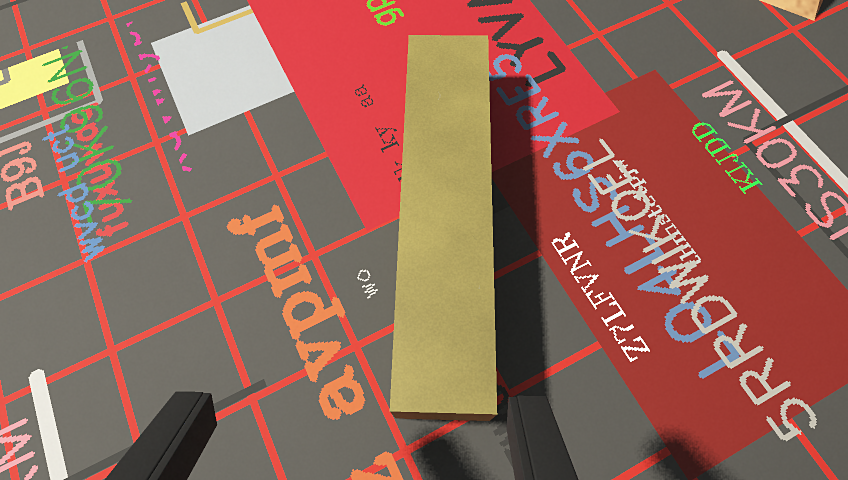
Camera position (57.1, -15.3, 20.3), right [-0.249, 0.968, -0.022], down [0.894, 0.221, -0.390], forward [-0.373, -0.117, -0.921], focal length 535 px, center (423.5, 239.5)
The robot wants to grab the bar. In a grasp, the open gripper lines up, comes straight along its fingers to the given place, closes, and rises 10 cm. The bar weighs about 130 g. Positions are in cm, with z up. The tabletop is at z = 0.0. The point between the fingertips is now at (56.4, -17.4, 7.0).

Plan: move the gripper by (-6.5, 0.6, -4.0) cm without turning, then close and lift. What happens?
It slips out as the fingers close.
